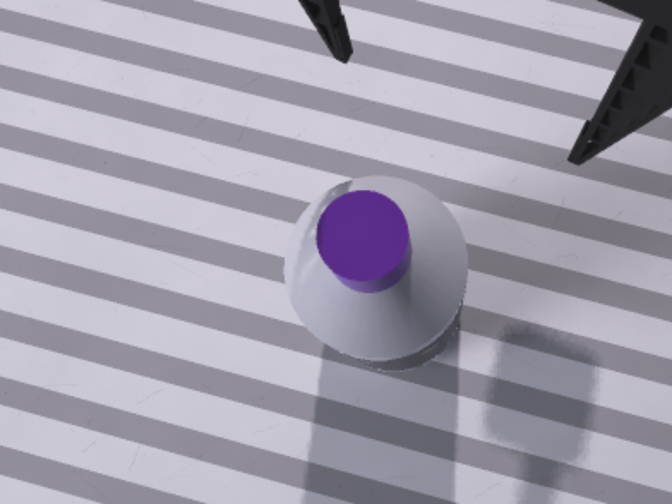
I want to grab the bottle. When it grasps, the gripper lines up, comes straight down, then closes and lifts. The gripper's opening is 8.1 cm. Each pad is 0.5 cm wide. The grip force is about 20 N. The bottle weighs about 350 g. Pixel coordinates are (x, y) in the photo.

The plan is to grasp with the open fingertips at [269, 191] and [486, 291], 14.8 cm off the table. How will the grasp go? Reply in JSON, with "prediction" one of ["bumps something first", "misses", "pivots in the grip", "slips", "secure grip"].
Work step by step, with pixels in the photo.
Way in: clear.
The fingers overlap it by 2.9 cm from their tips.
Width at the pads: 2.8 cm
Once gripped, the pads press on it about 5° from head-on.
Weight: about 350 g
Center of mass: [385, 285], 0.5 cm horizontally from the middle of where it's gripped
The pads can hold that.
Answer: {"prediction": "secure grip"}
